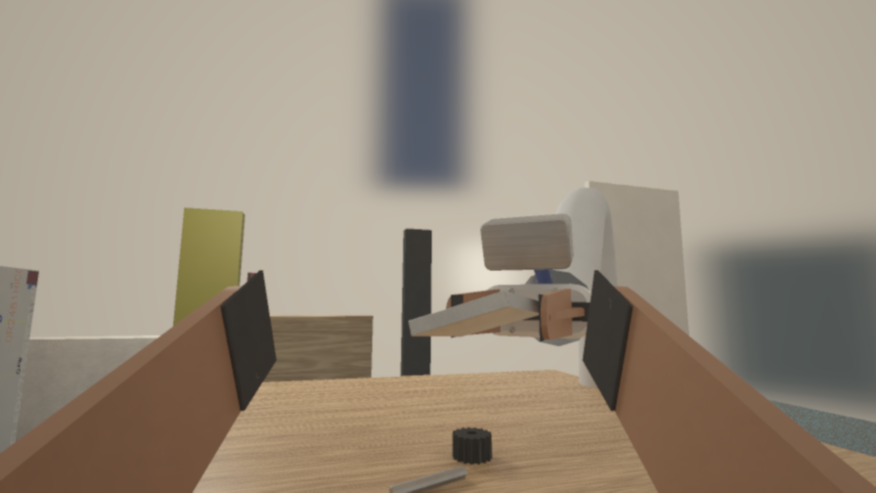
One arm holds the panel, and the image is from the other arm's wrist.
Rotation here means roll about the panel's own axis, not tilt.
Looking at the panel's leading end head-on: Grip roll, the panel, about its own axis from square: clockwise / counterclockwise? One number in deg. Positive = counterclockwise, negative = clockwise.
+16
